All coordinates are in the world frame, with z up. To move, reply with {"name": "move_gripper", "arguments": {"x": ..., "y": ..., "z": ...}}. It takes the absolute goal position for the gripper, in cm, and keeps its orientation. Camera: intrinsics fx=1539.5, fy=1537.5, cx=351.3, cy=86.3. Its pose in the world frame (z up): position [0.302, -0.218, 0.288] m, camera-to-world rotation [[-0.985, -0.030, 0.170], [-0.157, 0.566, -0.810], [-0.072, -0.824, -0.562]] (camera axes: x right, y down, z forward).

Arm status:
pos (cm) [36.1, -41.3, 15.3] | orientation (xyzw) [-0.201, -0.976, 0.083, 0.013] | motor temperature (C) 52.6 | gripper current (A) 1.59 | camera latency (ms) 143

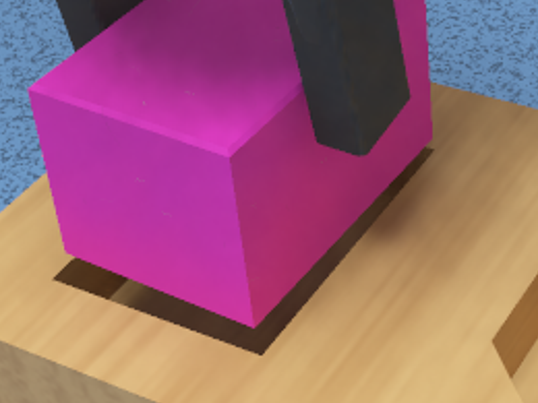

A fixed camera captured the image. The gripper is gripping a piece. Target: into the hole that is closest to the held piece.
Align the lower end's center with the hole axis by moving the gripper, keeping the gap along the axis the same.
{"name": "move_gripper", "arguments": {"x": 36.2, "y": -41.3, "z": 15.3}}
